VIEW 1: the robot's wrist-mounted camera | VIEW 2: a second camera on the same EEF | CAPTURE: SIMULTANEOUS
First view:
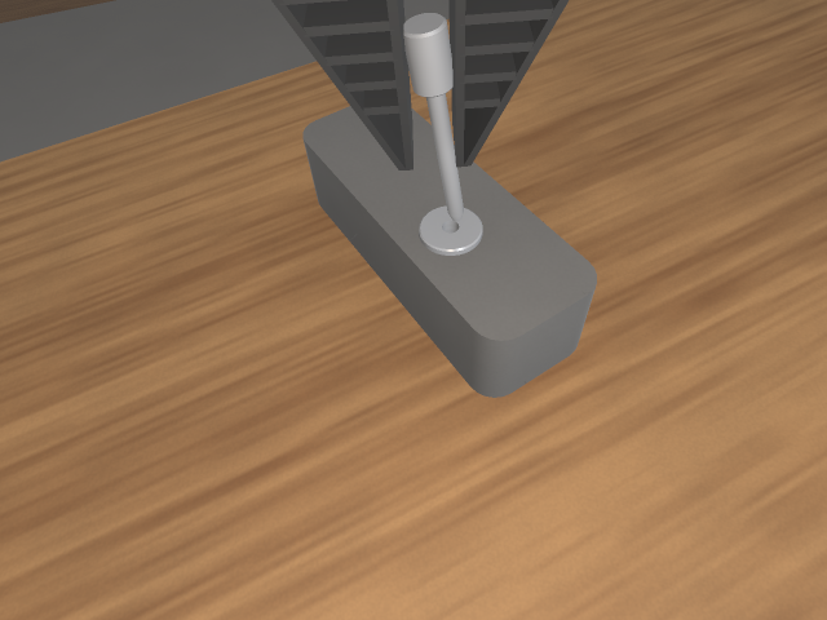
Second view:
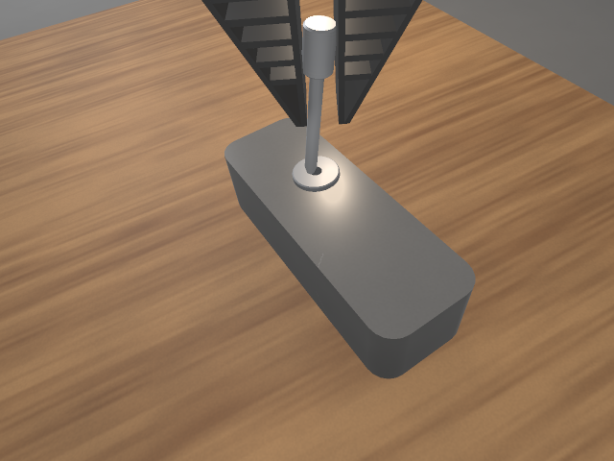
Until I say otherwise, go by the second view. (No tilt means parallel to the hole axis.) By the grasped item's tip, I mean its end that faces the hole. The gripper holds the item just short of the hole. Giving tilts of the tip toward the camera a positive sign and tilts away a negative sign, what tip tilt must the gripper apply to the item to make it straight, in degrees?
+2°
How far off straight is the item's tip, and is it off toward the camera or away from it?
2°, away from the camera
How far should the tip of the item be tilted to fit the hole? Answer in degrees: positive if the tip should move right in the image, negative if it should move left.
+8°
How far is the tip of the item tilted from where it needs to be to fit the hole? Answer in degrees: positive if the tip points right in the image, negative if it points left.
-8°
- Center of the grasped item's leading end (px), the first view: (457, 217)
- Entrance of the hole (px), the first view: (450, 226)
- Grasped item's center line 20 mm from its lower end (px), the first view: (445, 152)
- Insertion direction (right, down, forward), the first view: [0.05, 0.60, 0.80]
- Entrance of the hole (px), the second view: (315, 171)
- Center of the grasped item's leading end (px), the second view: (310, 171)
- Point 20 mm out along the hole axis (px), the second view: (310, 121)
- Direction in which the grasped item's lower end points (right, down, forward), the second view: [-0.04, 0.63, 0.78]
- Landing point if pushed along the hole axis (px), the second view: (310, 174)
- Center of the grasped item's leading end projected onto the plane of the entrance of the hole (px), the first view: (457, 221)
